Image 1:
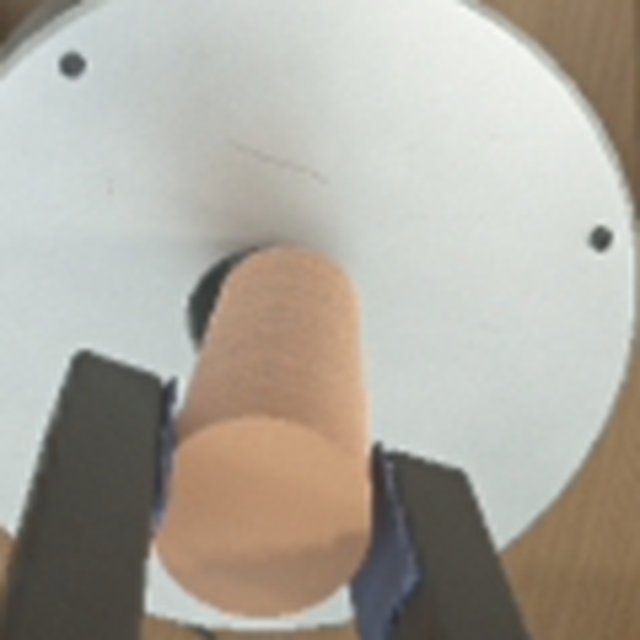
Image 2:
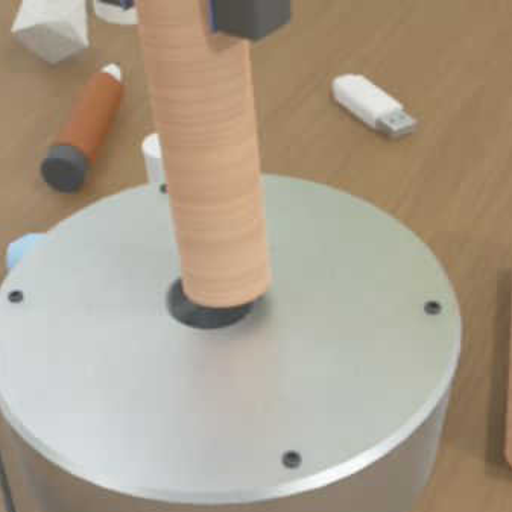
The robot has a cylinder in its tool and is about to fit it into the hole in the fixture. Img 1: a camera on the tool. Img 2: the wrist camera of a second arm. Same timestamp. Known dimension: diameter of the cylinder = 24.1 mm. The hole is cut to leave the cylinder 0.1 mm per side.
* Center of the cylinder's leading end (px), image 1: (288, 314)
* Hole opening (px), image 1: (261, 318)
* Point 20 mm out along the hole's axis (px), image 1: (270, 364)
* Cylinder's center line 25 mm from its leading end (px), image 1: (282, 353)
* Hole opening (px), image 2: (210, 297)
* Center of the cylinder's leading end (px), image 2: (226, 282)
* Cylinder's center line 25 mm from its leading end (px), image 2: (215, 199)
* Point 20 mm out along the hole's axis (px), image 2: (206, 239)
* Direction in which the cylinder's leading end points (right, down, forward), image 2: [0.12, 0.77, 0.63]
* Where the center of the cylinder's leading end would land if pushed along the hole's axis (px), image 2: (227, 294)
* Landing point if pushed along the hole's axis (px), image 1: (286, 304)
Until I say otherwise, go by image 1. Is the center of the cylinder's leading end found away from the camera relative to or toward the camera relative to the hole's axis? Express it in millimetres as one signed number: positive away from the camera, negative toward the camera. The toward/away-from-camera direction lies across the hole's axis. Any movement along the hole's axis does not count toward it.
-1.5
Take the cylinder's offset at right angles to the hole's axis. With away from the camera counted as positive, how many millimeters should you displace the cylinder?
1.5 mm
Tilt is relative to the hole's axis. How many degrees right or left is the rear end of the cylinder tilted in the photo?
5° left.
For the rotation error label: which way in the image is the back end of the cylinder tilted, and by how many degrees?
Left, 5°
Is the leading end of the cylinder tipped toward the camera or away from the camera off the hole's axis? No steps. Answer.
Away
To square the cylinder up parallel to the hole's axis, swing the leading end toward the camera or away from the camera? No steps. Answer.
Toward
